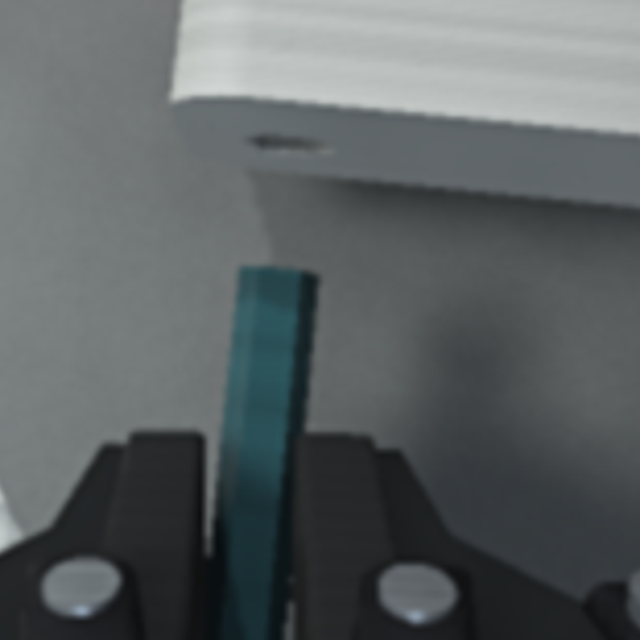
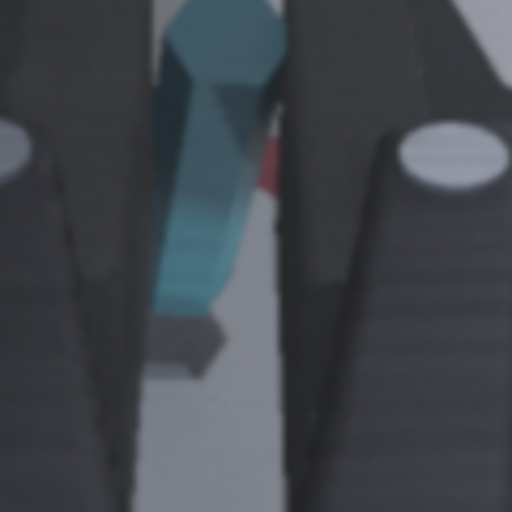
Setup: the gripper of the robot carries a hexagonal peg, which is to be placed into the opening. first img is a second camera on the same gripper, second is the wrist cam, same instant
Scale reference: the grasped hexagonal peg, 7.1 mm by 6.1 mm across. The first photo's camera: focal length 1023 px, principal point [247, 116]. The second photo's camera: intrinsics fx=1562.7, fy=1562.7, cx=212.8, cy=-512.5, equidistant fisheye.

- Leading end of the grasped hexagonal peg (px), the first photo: [279, 270]
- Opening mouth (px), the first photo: [287, 145]
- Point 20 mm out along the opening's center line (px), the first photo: [266, 376]
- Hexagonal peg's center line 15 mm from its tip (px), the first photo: [261, 451]
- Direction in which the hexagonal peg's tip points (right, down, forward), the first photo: [0.11, -0.97, 0.22]
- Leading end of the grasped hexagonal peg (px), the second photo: [179, 275]
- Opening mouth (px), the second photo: [172, 334]
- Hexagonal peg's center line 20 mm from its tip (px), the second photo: [208, 137]
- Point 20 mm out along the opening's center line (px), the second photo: [195, 218]
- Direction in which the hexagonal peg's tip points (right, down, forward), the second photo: [-0.10, 0.80, 0.59]
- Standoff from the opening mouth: 1.10 cm
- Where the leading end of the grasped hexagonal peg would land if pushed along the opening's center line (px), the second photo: [168, 334]
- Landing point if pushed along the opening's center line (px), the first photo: [291, 145]
